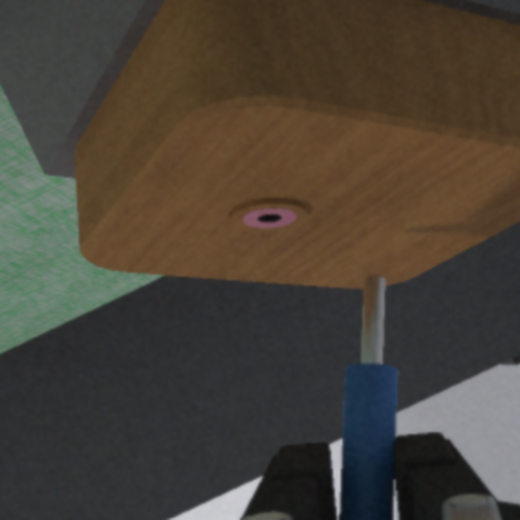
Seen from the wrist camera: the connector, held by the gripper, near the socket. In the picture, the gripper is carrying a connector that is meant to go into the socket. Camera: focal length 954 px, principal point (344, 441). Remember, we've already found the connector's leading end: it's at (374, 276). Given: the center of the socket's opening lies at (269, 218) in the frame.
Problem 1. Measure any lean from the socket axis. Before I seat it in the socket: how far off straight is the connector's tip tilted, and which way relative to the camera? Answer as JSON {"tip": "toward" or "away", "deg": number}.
{"tip": "away", "deg": 3.8}

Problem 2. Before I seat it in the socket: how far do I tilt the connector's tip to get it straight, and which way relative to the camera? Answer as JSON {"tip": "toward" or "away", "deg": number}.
{"tip": "toward", "deg": 3.8}

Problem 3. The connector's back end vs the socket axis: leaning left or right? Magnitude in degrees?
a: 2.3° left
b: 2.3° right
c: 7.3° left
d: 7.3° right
c

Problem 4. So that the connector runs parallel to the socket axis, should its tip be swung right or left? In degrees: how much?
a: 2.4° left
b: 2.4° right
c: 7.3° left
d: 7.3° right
c

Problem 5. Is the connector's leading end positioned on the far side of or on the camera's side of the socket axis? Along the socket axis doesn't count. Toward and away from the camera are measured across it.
far side

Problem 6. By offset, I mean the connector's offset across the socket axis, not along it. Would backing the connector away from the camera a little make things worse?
Yes
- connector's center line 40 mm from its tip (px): (367, 489)
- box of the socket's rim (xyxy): [257, 213, 282, 222]
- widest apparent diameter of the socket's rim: 25 px
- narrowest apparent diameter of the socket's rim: 9 px
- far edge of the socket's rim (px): (270, 222)
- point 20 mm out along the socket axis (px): (278, 331)
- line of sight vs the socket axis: 69.9°
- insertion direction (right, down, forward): [-0.09, -0.99, 0.12]
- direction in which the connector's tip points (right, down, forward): [0.04, -0.98, 0.18]
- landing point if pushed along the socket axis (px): (371, 237)
